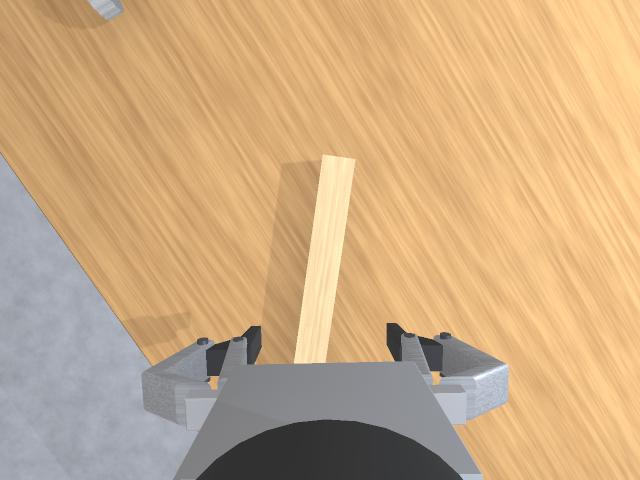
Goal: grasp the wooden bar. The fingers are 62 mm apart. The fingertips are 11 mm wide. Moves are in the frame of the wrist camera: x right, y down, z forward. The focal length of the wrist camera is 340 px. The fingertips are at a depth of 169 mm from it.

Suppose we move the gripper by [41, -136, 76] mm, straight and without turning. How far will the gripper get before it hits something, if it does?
All the way

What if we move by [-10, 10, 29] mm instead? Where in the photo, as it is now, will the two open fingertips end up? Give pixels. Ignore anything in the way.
[253, 340] and [359, 337]

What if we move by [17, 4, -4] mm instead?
[294, 347] and [422, 344]

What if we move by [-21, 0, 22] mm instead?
[230, 325] and [340, 322]

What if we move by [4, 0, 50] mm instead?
[280, 314] and [377, 312]
